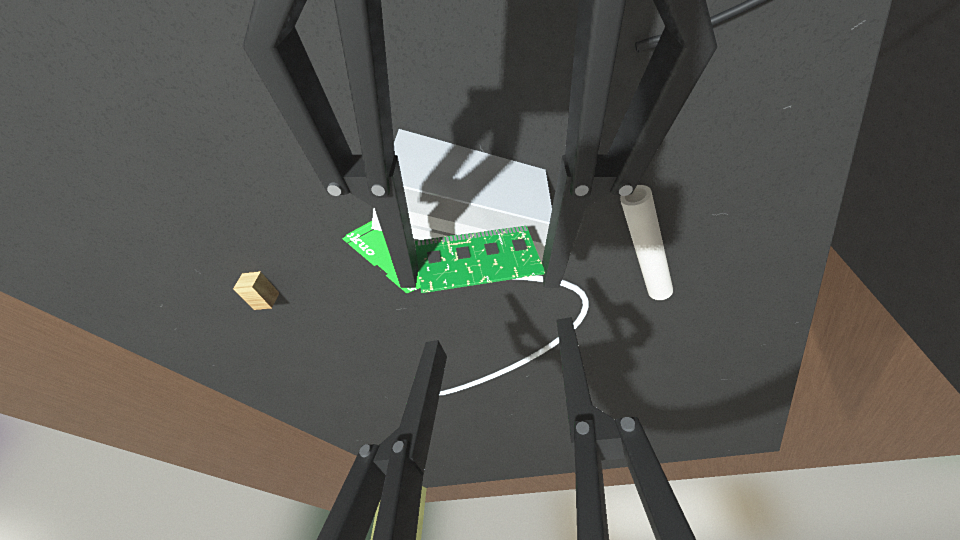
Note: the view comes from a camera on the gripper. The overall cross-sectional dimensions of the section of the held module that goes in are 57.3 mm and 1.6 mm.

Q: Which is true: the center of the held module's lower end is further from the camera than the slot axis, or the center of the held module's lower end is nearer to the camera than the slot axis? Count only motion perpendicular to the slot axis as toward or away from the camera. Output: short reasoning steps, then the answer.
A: Leading end at (471, 233), slot at (450, 234)
Gap along the axis ≈ 7.9 mm
Pushed straight in, it lands at (472, 223)
Its miss has a component of 13.3 px nearer to the camera
Scale that way ≈ 1.43 px/mm
Offset = 13.3 / 1.43 = 9.3 mm
Answer: Nearer
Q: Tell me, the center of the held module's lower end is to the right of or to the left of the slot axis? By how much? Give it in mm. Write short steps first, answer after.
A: Leading end at (471, 233), slot at (450, 234)
Gap along the axis ≈ 7.9 mm
Pushed straight in, it lands at (472, 223)
Its miss has a component of 21.0 px to the right
Scale that way ≈ 1.89 px/mm
Offset = 21.0 / 1.89 = 11.1 mm
Answer: Right, 11.1 mm
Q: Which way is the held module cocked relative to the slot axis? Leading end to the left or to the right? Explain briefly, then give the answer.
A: Leading end at (471, 233)
30 mm back along its center line: (483, 278)
If it were straight, that would be at (469, 277)
The difference has a component of 14.6 px to the right
At about 2.19 px/mm, that's 14.6 / 2.19 = 6.7 mm
Its back end leans asin(6.7 / 30) = 13° that way, so its leading end points to the left
Answer: Left
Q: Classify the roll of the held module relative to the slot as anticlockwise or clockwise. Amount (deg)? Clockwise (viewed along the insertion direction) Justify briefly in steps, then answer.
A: Across its leading end, its midline runs from (416, 241) to (524, 226)
Matched to the slot, that would run from (417, 229) to (521, 237)
So it's rolled about 16° anticlockwise
Answer: Anticlockwise, 16°
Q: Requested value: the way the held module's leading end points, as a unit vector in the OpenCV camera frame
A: [-0.19, -0.75, 0.63]
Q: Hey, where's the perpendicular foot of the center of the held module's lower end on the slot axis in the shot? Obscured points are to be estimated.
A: (448, 245)
